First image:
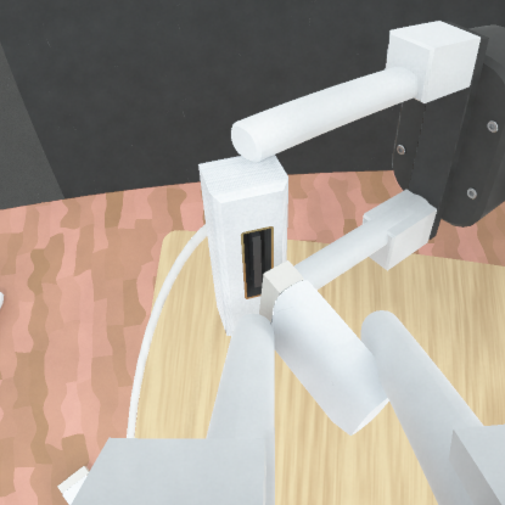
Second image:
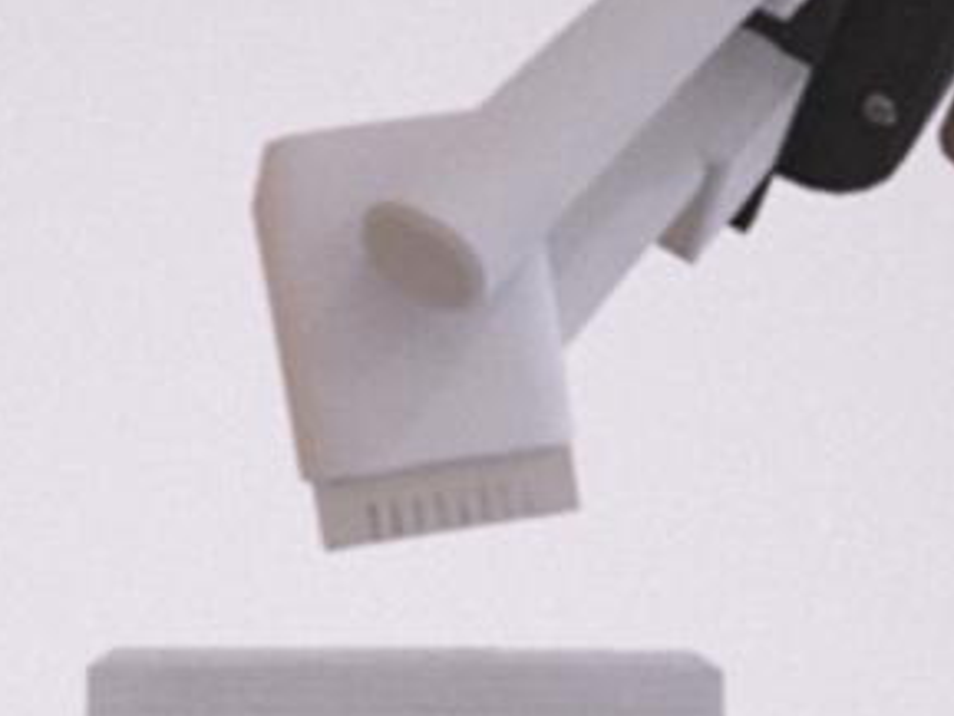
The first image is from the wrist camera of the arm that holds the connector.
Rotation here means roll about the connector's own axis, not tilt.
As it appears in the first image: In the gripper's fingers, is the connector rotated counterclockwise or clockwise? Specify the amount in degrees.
7° clockwise
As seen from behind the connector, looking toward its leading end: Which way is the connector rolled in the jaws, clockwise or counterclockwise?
Clockwise
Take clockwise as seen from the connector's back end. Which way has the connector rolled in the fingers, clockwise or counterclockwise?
Clockwise
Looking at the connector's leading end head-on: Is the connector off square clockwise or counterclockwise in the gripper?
Counterclockwise
